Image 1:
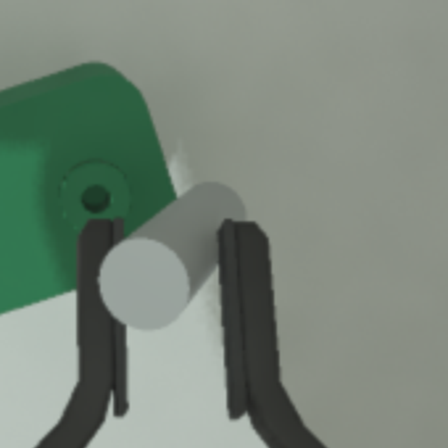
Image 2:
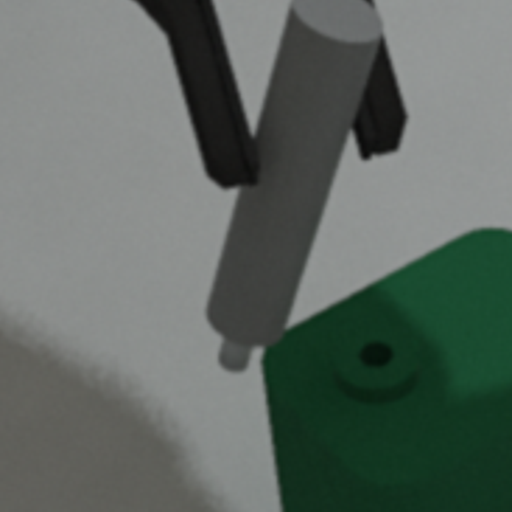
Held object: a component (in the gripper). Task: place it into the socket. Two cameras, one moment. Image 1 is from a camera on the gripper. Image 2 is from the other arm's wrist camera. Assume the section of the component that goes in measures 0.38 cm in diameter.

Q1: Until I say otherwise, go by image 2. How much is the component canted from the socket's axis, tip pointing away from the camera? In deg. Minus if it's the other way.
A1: -3
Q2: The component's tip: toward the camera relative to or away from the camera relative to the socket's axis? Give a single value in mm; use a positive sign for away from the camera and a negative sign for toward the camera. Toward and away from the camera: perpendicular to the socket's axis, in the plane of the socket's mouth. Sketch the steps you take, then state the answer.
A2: Tip at (232, 362), socket at (375, 353)
Gap along the axis ≈ 4.4 mm
Pushed straight in, it lands at (236, 387)
Its miss has a component of 20.6 px toward the camera
Scale that way ≈ 5.92 px/mm
Offset = 20.6 / 5.92 = 3.5 mm
=> -3.5
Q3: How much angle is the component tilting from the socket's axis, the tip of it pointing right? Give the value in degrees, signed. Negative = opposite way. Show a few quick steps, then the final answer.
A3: Tip at (232, 362)
30 mm back along its center line: (294, 158)
If it were straight, that would be at (200, 163)
The difference has a component of 92.8 px right
At about 9.33 px/mm, that's 92.8 / 9.33 = 9.9 mm
Its back end leans asin(9.9 / 30) = 19° that way, so its tip points left
=> -19
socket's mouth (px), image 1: (96, 199)
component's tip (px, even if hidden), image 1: (220, 207)
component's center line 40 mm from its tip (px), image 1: (159, 268)
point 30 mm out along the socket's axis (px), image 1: (110, 246)
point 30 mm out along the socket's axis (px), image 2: (364, 160)
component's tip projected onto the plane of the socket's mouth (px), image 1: (215, 201)
